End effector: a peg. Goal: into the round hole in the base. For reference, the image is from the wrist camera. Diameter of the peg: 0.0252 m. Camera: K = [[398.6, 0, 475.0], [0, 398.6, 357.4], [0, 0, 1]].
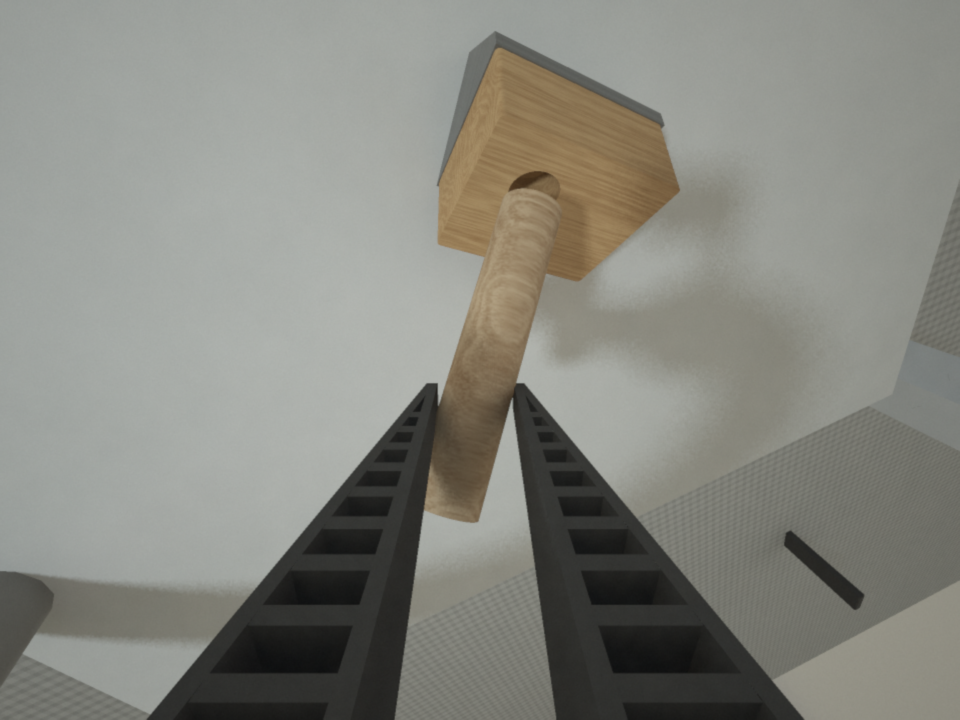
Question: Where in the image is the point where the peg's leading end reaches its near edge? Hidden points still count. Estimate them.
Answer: (527, 188)
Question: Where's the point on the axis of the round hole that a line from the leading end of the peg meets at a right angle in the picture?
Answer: (539, 243)
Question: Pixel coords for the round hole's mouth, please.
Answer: (533, 192)
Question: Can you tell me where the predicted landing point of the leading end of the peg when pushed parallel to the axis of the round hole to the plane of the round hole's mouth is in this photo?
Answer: (526, 155)
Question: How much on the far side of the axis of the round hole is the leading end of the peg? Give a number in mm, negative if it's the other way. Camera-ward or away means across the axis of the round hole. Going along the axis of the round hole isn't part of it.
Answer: -21.8
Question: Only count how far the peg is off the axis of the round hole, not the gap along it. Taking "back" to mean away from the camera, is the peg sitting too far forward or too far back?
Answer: too far forward
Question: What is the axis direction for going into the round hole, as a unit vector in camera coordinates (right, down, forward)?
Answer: [-0.02, -0.91, 0.42]
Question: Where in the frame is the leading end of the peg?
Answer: (531, 209)
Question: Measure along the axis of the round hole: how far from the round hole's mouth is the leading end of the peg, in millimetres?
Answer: 31.5 mm
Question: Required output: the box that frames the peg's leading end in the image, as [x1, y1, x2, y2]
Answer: [501, 188, 562, 227]
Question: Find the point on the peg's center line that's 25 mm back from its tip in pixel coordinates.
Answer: (515, 263)
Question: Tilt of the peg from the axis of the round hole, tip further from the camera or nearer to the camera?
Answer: Nearer
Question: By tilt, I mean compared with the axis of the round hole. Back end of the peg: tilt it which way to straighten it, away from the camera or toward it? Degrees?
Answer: Toward the camera, 9°
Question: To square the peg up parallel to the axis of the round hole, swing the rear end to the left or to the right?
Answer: Right
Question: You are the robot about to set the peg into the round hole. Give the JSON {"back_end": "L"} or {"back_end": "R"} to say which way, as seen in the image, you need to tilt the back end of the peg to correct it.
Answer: {"back_end": "R"}
